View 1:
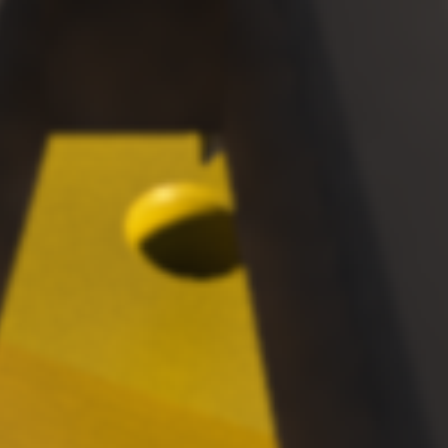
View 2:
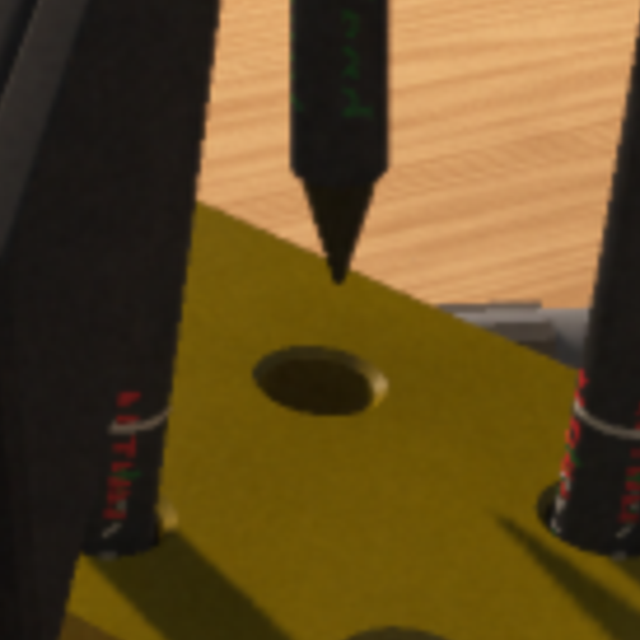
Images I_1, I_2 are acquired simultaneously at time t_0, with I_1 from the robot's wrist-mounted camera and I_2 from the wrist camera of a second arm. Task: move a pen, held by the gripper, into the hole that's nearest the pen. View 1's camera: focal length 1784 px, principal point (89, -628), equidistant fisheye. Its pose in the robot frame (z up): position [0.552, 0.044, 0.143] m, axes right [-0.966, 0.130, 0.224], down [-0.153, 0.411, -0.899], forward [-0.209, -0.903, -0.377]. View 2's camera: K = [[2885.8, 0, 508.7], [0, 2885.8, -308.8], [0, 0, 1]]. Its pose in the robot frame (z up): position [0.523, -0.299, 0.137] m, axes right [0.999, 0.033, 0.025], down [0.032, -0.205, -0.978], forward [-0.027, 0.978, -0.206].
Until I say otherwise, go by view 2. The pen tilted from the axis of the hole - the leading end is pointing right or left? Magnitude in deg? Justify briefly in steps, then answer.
Leading end at (338, 283)
20 mm back along its center line: (339, 77)
If it were straight, that would be at (368, 81)
The difference has a component of 28.3 px left
At about 11.32 px/mm, that's 28.3 / 11.32 = 2.5 mm
Its back end leans asin(2.5 / 20) = 7° that way, so its leading end points right
So: right, 7 degrees

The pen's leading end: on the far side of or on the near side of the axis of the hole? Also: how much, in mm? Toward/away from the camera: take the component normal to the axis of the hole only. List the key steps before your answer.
View 2: leading end at (338, 283), hole at (319, 380)
View 1: leading end at (204, 162), hole at (193, 231)
Let g be the gap along the axis, d the offset away from view 2's camera, and s the offset to the right in view 2
s ≈ 0.4 mm
In view 2 it looks 8.6 mm out along the axis: 0.87 g + 0.5 d = 8.6
In view 1 it looks 6.2 mm out along the axis: 0.69 g - 0.68 d - 0.25 s = 6.2
Solving: g = 9.6 mm, d = 0.5 mm
So: far side, 0.5 mm
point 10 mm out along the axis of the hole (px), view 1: (208, 155)
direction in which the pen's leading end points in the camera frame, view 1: [-0.22, 0.92, 0.32]
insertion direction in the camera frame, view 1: [-0.09, 0.94, 0.33]
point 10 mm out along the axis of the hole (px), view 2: (334, 282)
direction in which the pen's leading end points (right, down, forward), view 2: [-0.02, 0.96, 0.26]
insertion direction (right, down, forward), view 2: [-0.15, 0.95, 0.28]
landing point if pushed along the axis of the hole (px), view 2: (325, 378)
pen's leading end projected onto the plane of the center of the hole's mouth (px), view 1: (190, 235)

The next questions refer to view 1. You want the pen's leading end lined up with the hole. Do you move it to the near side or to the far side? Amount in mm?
far side, 0.6 mm

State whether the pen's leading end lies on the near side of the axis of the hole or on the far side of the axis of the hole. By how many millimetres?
near side, 0.6 mm
